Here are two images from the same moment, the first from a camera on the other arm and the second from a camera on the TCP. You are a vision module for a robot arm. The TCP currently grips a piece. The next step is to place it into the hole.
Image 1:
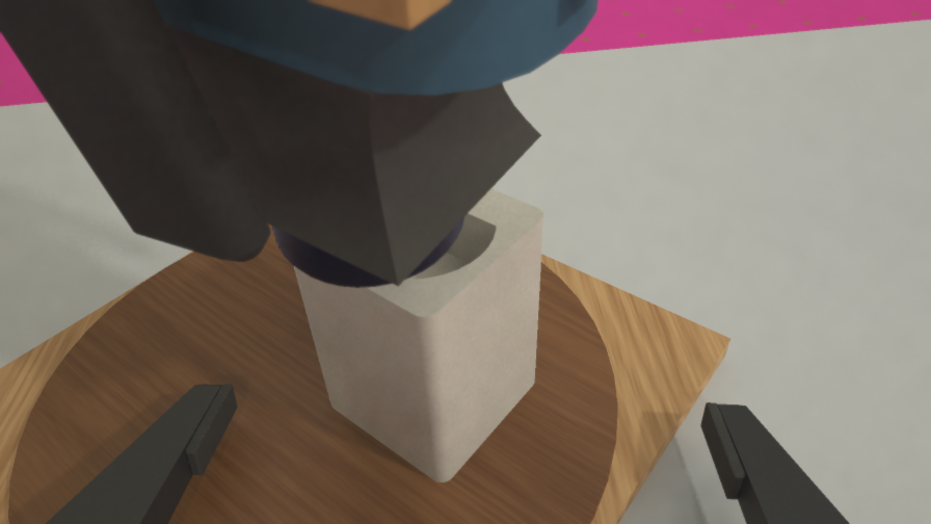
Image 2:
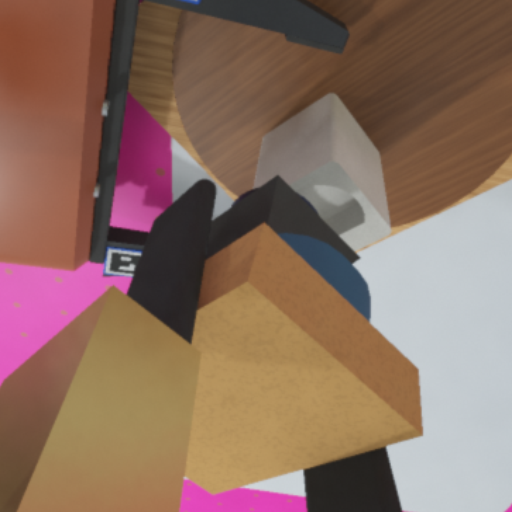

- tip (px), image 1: (371, 221)
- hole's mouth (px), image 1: (416, 225)
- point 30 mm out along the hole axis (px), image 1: (399, 62)
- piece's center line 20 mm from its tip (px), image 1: (350, 102)
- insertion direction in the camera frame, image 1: [0.04, 0.76, 0.65]
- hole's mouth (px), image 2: (319, 221)
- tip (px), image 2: (275, 223)
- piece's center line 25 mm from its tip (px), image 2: (259, 283)
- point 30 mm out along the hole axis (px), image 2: (318, 290)
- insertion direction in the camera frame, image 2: [0.10, -0.62, 0.78]
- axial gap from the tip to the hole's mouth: 12.3 mm
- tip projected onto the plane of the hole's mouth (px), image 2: (278, 198)
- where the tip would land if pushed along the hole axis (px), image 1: (381, 283)
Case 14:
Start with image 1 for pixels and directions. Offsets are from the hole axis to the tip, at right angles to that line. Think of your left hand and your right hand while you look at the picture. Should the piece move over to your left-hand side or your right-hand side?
It should move over to the right-hand side.
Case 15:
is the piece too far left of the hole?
yes
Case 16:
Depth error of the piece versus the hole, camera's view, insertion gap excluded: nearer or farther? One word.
nearer
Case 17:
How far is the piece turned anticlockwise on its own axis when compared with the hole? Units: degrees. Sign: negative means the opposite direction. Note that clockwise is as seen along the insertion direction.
5.2
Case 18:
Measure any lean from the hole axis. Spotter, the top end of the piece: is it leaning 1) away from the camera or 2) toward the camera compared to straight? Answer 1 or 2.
2
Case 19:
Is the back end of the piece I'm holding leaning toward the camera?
Yes.
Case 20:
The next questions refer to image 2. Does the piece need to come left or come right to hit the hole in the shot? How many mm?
Right, 13.3 mm
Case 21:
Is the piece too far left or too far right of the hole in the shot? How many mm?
Left, 13.3 mm
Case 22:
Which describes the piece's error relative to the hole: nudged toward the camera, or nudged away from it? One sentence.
It's nudged toward the camera.
